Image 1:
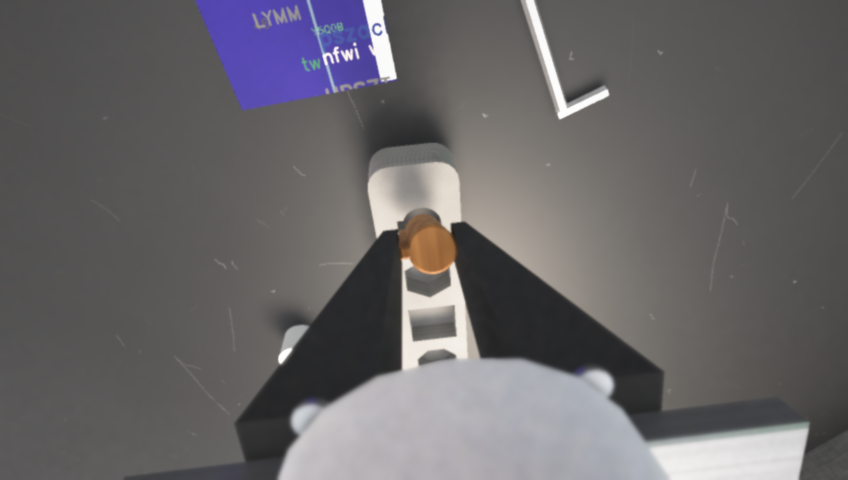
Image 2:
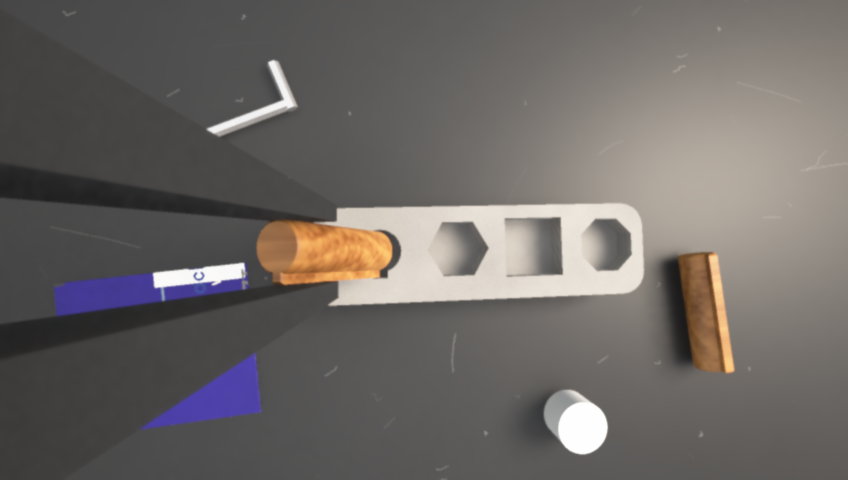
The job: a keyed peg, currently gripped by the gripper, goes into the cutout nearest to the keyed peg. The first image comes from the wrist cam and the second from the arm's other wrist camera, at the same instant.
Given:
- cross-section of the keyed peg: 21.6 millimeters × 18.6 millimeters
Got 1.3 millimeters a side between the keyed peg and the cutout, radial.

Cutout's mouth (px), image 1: (422, 224)
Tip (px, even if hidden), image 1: (423, 231)
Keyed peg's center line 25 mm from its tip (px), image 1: (426, 237)
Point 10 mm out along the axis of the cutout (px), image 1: (423, 234)
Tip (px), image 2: (375, 251)
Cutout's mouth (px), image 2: (379, 251)
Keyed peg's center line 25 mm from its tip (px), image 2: (345, 249)
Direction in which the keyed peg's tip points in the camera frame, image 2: [0.38, 0.05, 0.92]
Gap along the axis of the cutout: 10.0 mm
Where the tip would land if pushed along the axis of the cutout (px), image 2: (375, 251)
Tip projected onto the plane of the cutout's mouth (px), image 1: (421, 221)
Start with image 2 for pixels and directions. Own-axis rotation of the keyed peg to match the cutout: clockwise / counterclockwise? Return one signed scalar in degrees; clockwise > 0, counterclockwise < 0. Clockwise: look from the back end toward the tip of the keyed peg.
0
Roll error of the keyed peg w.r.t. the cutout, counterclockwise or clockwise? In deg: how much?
0°
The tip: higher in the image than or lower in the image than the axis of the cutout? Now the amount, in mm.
0.0 mm
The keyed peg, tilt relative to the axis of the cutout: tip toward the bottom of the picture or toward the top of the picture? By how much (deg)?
1° down
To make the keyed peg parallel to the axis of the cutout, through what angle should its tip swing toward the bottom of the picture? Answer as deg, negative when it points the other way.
-1
